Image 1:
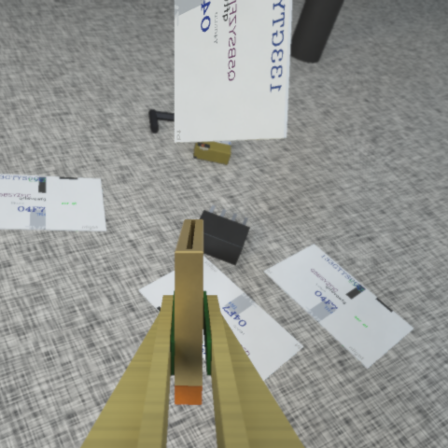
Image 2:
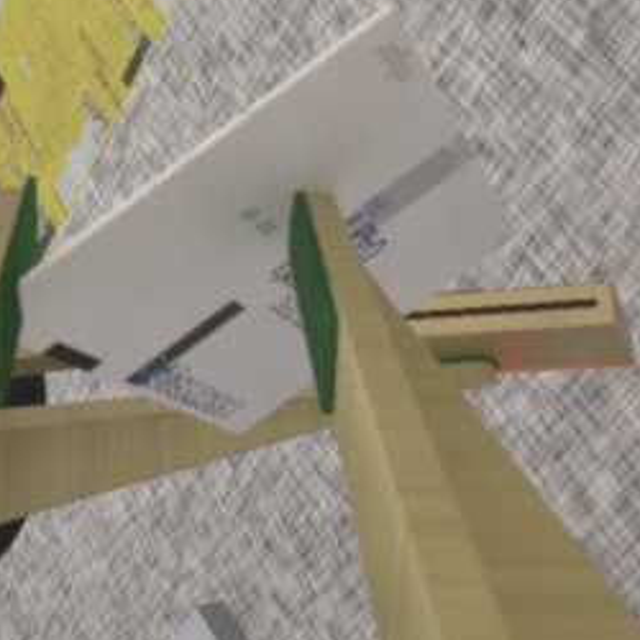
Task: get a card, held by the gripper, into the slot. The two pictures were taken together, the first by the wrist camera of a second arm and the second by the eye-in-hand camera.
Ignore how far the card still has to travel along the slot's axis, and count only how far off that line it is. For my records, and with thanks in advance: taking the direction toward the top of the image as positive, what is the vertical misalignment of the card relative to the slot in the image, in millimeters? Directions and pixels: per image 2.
-8 mm
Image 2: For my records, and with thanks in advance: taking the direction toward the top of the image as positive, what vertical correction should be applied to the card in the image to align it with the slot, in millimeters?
+8 mm
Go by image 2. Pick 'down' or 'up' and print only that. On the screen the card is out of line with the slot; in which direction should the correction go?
up
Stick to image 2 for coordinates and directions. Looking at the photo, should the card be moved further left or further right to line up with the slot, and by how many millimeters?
Further right, 4 mm
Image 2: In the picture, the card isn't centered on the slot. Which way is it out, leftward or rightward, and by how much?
Leftward, 4 mm
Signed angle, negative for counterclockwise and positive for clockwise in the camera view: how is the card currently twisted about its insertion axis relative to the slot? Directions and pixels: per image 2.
-32°
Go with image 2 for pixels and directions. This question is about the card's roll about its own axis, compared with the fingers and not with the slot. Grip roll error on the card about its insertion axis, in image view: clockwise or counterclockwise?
counterclockwise
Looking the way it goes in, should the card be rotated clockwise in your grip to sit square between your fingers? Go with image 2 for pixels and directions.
Yes
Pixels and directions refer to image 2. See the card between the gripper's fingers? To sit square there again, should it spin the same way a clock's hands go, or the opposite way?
It should spin the same way as a clock's hands, by 32°.
